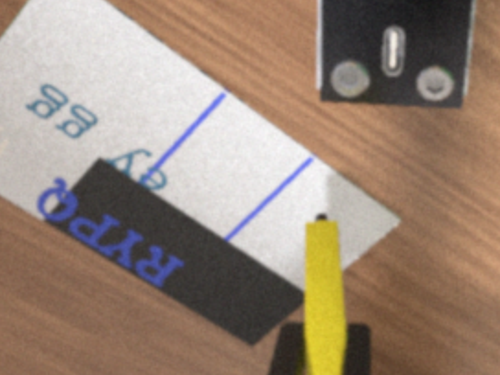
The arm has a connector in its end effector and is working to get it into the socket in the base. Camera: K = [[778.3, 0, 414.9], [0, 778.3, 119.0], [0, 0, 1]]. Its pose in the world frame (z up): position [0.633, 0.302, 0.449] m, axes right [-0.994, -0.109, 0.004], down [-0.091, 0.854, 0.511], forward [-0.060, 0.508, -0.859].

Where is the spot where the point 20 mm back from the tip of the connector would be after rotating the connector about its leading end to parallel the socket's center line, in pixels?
(309, 299)

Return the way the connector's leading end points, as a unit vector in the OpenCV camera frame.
[-0.13, -0.45, 0.88]

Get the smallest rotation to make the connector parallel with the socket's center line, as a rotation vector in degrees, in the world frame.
[0, 7, 1]

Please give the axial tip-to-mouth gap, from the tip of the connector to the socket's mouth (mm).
8

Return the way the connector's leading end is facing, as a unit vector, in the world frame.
[0.12, 0.08, -0.99]

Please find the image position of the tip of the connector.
(321, 230)

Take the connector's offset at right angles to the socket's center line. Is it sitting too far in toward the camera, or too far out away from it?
Too far out away from it

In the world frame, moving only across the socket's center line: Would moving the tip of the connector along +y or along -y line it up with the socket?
-y

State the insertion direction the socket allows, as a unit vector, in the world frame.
[0.00, 0.08, -1.00]

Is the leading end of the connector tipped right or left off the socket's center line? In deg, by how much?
6.9° left

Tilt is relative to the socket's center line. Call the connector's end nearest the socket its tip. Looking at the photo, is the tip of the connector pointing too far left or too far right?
It's pointing too far left.

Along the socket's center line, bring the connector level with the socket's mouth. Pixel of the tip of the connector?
(325, 206)

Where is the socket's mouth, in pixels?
(393, 51)

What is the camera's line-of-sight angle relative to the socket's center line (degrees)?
21.4

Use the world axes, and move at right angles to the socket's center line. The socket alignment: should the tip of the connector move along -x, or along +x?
-x

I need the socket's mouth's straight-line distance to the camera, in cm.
14.0 cm
